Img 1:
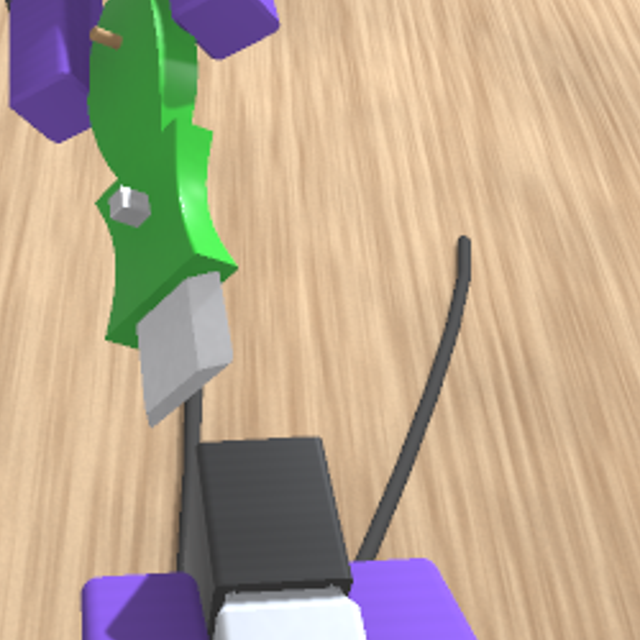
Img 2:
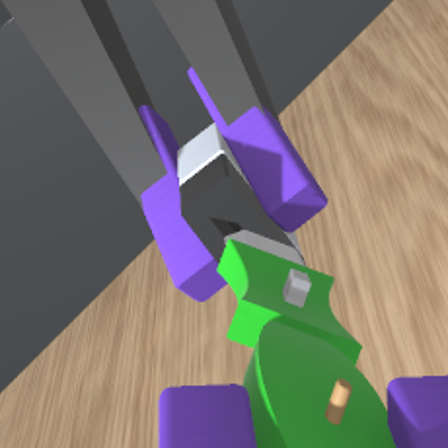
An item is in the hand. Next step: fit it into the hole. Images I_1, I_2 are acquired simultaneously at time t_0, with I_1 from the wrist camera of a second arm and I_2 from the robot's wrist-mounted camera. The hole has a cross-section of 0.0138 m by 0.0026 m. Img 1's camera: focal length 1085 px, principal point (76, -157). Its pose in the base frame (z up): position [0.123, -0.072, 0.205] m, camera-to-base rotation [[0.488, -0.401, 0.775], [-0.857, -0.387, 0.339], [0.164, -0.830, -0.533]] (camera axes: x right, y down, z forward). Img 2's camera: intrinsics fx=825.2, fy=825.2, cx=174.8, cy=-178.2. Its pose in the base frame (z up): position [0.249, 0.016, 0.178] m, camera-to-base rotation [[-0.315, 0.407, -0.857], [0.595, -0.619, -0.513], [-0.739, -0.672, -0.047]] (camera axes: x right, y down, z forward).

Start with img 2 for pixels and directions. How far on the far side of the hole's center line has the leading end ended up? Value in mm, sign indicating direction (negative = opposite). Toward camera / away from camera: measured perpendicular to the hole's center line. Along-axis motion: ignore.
-3.8

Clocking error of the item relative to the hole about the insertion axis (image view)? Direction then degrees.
CCW 32 deg

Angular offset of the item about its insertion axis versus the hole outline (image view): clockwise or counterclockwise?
counterclockwise

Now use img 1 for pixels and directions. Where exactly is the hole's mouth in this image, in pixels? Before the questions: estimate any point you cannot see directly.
(248, 506)

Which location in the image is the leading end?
(181, 394)

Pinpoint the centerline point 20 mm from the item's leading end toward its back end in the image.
(153, 178)

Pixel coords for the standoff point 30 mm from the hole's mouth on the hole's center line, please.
(193, 166)

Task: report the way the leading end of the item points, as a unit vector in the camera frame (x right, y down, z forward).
[0.05, 0.58, -0.81]

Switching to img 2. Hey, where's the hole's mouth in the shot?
(247, 251)

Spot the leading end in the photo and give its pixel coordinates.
(267, 245)

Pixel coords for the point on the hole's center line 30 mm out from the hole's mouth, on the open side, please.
(278, 393)

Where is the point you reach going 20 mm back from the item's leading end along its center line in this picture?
(292, 335)

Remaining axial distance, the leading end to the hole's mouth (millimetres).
7.2 mm

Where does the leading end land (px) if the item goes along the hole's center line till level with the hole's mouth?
(260, 220)

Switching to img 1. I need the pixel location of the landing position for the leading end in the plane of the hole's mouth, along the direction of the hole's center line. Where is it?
(193, 495)
